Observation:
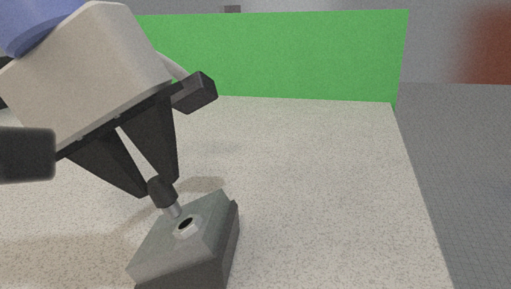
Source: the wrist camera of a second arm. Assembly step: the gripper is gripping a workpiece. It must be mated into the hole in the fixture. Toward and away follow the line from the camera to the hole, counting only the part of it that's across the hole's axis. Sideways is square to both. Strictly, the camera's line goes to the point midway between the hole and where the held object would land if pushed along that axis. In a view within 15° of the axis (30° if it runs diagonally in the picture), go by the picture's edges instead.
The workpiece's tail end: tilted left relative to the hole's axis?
No
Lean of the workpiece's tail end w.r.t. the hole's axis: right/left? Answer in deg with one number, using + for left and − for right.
-7
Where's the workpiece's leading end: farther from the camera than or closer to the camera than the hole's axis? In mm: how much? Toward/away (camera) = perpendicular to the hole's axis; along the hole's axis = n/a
2 mm closer
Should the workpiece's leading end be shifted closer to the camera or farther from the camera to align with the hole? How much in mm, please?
2 mm farther
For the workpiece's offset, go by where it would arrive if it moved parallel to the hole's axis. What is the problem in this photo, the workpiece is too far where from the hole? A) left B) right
A
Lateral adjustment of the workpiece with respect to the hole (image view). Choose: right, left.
Right
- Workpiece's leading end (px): (175, 215)
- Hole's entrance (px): (185, 223)
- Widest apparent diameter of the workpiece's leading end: 13 px
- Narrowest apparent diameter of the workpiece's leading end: 5 px
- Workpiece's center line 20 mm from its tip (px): (163, 194)
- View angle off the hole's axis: 68°
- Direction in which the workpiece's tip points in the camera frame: [0.35, 0.87, 0.35]
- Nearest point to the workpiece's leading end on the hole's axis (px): (177, 213)
